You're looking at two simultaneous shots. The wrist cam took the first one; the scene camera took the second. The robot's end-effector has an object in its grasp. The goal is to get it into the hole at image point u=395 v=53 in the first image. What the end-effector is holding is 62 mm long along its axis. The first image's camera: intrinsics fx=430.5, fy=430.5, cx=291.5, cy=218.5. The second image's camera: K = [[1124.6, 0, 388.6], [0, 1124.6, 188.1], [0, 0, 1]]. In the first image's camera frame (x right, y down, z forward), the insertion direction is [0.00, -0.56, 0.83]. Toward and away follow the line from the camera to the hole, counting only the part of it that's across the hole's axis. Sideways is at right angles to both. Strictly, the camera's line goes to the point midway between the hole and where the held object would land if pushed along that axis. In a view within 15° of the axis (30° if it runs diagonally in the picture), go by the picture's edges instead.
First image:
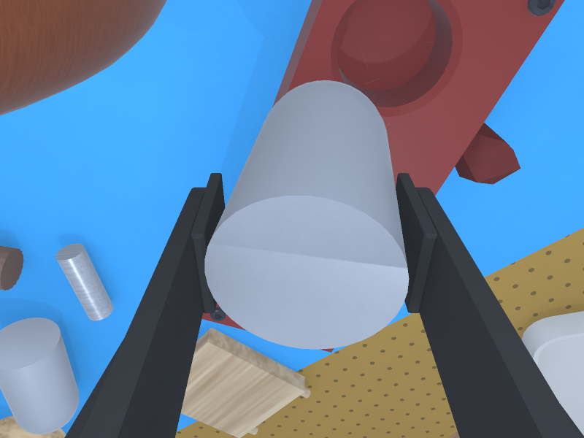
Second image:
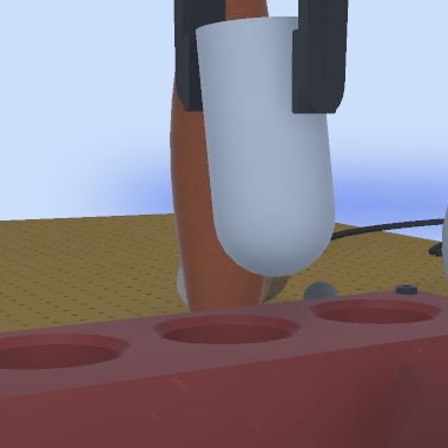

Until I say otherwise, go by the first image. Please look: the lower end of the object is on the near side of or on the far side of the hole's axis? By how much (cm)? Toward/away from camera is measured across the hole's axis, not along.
far side, 0.53 cm
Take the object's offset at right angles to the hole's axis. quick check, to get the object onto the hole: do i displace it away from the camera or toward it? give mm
toward the camera, 5.3 mm
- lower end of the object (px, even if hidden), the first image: (326, 123)
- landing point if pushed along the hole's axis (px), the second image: (280, 311)
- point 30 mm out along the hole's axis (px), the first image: (425, 88)
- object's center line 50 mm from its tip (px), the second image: (261, 73)
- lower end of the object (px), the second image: (280, 275)
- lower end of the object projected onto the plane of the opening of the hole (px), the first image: (324, 111)
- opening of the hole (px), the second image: (375, 310)
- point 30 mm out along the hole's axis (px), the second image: (377, 191)
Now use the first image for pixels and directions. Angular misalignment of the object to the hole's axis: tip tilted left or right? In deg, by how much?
right, 6°
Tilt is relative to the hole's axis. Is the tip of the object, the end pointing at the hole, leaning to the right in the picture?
Yes
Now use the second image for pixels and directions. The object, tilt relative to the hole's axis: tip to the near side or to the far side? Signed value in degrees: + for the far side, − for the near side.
-3
